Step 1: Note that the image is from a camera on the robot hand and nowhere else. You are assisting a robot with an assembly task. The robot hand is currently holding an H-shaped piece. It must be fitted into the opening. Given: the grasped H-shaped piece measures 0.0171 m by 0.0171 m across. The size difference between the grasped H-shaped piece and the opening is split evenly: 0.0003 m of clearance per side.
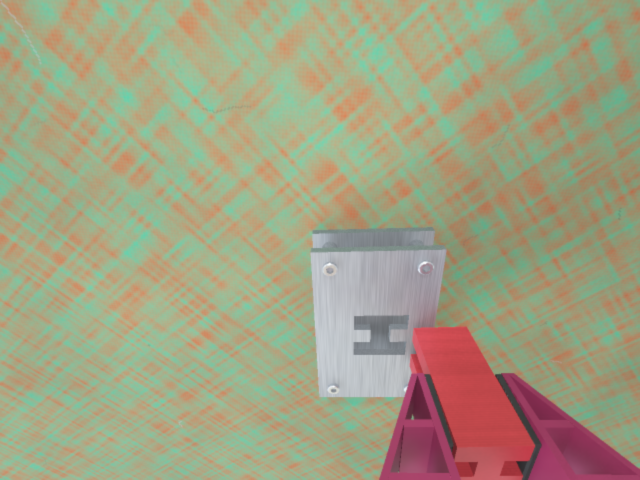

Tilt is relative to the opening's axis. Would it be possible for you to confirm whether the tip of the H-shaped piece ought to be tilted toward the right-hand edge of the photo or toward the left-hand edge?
It ought to be tilted toward the right-hand edge.

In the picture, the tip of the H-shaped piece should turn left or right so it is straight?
right

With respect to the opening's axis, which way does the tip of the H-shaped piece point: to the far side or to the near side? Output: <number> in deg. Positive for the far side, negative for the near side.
1

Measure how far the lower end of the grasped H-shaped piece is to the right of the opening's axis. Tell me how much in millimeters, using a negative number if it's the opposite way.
17.0

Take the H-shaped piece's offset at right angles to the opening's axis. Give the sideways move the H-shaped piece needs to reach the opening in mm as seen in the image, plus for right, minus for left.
-17.0 mm

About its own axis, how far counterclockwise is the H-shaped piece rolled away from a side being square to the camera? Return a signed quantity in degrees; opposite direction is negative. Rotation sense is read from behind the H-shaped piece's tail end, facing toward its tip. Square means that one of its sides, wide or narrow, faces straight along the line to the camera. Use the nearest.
-23

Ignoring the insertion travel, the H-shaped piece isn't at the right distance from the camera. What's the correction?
Bring it closer to the camera.

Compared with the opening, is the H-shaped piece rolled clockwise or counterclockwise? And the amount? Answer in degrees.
0 deg
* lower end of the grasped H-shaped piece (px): [437, 346]
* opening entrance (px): [380, 335]
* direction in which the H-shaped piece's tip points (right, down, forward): [0.01, -0.44, 0.90]

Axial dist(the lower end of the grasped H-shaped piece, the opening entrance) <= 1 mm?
yes
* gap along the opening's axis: 0.6 mm
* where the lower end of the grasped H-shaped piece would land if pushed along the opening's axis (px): [436, 345]
